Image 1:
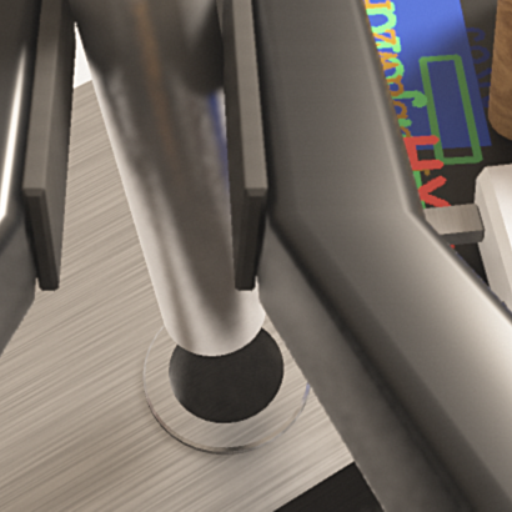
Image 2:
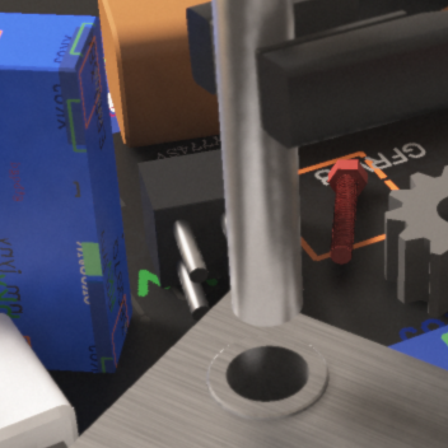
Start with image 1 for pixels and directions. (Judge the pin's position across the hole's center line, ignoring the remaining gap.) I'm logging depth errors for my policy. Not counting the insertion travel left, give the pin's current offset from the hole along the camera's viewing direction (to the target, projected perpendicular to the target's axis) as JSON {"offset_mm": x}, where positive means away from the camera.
{"offset_mm": -0.9}

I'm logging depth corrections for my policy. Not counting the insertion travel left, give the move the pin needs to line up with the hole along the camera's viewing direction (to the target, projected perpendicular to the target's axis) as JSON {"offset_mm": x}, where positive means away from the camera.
{"offset_mm": 0.9}

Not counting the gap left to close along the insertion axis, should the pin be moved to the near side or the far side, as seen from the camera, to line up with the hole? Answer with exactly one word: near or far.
far
